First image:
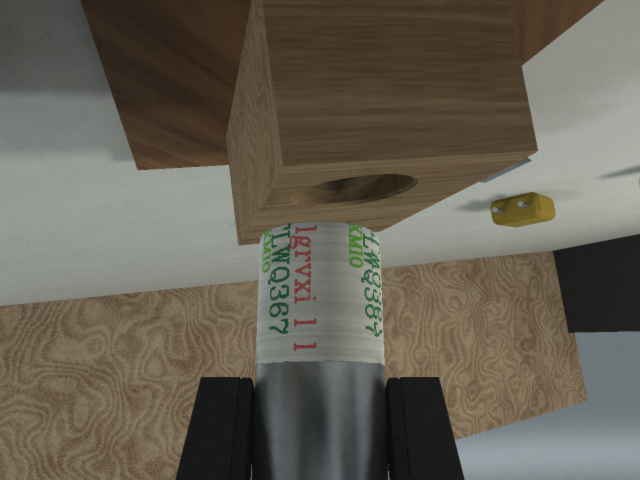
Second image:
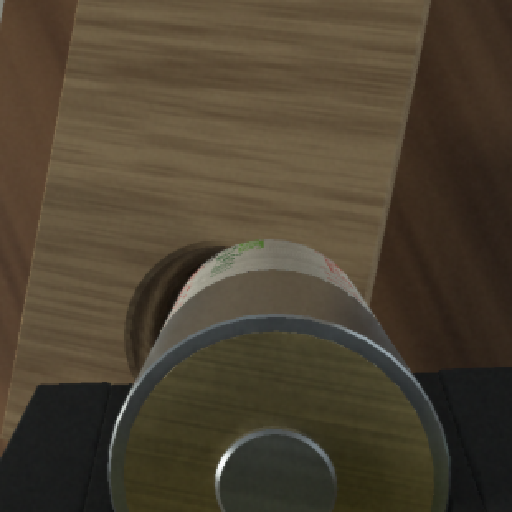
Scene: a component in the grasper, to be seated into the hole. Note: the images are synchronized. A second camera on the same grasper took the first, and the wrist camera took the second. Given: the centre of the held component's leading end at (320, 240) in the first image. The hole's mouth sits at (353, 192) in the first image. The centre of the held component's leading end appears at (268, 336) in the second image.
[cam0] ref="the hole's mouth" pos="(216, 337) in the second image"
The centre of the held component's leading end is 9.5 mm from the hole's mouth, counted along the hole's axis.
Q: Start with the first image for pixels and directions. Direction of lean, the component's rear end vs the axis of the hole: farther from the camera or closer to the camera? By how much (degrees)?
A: Closer, 11 degrees

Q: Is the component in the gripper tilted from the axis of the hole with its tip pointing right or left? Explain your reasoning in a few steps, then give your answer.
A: Tip at (320, 240)
30 mm back along its center line: (320, 382)
If it were straight, that would be at (338, 379)
The difference has a component of 17.4 px left
At about 4.85 px/mm, that's 17.4 / 4.85 = 3.6 mm
Its rear end leans asin(3.6 / 30) = 7° that way, so its tip points right
=> Right
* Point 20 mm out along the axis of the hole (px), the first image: (366, 282)
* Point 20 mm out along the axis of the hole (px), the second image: (186, 345)
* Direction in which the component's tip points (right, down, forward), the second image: [0.12, -0.19, 0.97]
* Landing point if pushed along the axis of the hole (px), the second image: (276, 333)
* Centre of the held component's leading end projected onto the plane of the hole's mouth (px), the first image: (314, 197)

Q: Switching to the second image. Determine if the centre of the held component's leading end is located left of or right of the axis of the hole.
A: Right
